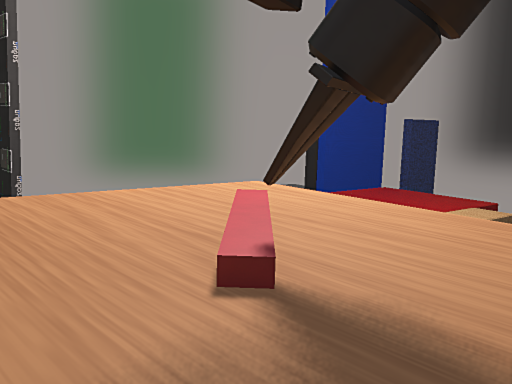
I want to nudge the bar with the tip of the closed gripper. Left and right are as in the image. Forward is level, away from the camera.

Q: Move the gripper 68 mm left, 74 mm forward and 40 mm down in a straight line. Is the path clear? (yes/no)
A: yes
